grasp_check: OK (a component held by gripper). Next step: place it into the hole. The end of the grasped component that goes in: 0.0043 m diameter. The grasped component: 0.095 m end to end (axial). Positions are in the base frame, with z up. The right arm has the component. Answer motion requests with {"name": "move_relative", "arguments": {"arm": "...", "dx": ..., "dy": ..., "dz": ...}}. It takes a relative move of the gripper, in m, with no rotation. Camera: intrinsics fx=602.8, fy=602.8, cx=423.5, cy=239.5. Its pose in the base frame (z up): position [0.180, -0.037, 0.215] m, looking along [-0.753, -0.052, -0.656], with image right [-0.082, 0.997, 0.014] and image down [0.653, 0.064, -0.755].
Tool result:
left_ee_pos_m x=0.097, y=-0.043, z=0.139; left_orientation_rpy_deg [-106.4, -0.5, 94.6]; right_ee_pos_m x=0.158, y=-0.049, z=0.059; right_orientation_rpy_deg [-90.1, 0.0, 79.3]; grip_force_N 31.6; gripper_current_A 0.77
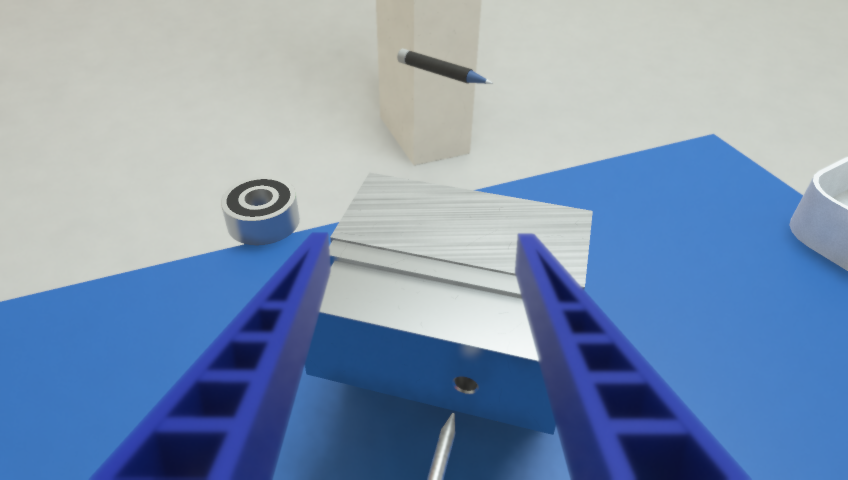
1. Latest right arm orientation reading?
[-90.1, 0.0, 79.3]

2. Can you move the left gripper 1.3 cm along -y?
{"name": "move_relative", "arguments": {"arm": "left", "dx": 0.000, "dy": -0.013, "dz": 0.000}}
